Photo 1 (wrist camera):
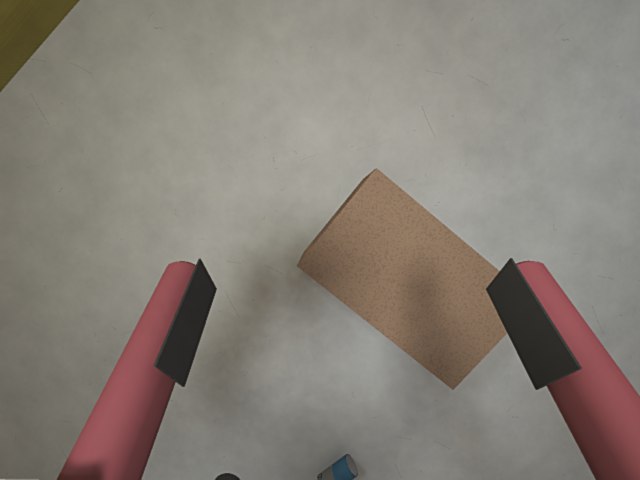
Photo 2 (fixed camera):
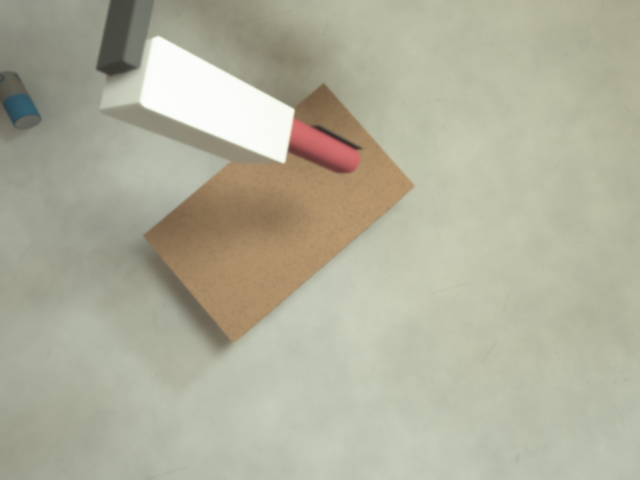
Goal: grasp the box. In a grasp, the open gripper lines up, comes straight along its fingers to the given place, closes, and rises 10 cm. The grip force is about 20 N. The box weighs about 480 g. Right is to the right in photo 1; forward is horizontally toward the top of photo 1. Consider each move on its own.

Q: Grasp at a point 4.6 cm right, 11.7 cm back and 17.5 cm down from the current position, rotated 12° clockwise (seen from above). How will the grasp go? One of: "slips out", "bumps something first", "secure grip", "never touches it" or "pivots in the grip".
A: bumps something first

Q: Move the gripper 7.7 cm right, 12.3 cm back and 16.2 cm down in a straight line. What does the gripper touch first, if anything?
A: The box

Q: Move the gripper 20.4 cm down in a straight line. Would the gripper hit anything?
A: Yes
